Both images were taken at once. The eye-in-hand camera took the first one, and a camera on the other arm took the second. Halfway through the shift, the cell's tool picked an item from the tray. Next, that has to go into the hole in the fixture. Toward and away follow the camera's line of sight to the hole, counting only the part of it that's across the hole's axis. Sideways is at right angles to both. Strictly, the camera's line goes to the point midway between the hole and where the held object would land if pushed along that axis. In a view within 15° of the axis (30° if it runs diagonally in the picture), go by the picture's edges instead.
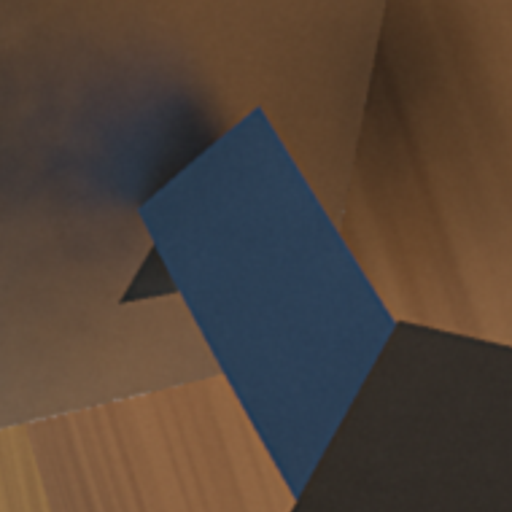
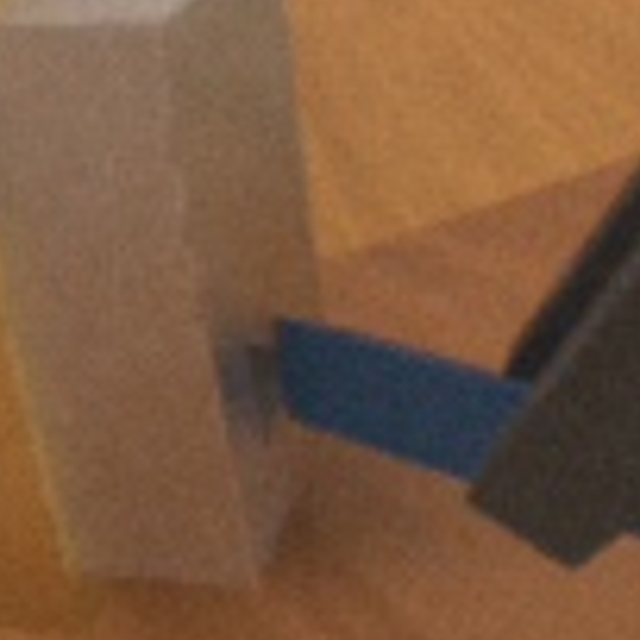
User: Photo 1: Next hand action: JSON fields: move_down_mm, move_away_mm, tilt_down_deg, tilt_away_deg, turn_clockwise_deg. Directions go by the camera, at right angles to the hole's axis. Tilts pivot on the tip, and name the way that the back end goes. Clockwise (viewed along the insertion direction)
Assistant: {"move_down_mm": 7.3, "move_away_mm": 4.3, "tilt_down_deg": -22, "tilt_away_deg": -16, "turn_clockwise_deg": -1}
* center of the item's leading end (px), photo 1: (221, 171)
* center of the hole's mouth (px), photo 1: (192, 249)
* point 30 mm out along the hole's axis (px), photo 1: (408, 412)
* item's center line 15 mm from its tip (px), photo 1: (299, 305)
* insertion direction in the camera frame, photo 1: [-0.72, -0.39, 0.58]
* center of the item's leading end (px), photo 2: (303, 353)
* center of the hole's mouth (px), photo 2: (267, 383)
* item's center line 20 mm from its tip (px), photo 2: (429, 394)
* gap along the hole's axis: 2.0 mm
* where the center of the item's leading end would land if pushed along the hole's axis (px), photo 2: (287, 353)
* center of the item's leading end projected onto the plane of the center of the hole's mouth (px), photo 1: (209, 163)

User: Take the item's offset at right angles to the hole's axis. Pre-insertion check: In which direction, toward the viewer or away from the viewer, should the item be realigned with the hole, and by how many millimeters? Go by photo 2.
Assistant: Toward the viewer, 7.6 mm

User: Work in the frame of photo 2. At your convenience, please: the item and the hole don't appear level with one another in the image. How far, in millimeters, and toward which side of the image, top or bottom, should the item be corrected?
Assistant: Toward the bottom, 3.8 mm

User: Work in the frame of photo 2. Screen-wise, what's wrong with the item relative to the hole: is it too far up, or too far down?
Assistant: It's too far up on the screen.
